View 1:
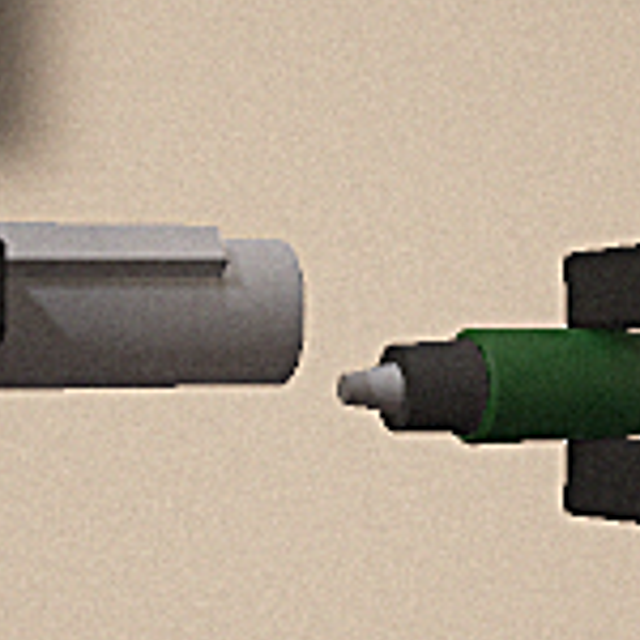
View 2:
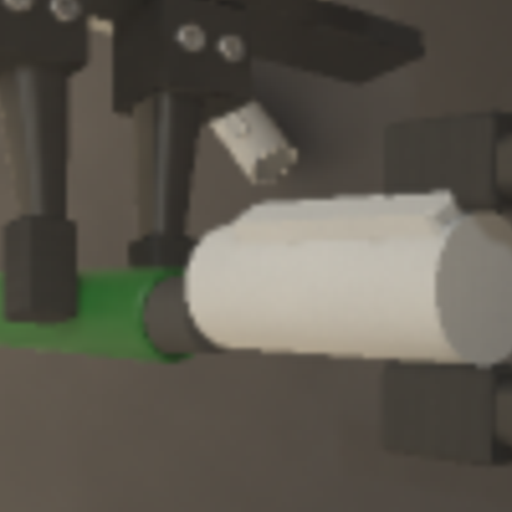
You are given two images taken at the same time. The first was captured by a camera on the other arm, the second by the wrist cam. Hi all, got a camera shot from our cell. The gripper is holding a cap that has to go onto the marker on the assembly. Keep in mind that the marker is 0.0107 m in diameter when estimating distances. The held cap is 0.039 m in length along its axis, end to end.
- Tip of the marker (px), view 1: (342, 389)
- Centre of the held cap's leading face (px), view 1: (282, 312)
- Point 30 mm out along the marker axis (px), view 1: (58, 395)
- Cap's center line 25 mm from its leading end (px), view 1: (31, 312)
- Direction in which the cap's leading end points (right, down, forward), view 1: [0.94, -0.02, 0.33]
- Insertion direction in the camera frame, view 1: [0.94, -0.02, 0.33]
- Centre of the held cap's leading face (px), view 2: (234, 285)
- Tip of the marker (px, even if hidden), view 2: (242, 318)
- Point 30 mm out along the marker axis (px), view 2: (413, 326)
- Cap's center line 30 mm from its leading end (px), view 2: (418, 287)
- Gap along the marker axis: 7.8 mm
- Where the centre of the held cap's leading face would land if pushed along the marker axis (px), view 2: (195, 285)
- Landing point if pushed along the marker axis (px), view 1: (354, 313)
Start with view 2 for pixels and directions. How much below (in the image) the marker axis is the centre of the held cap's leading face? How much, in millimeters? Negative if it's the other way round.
-4.0
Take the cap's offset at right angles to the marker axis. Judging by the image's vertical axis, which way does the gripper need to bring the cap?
Down
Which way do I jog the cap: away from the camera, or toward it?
away
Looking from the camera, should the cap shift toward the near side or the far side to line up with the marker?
Far side
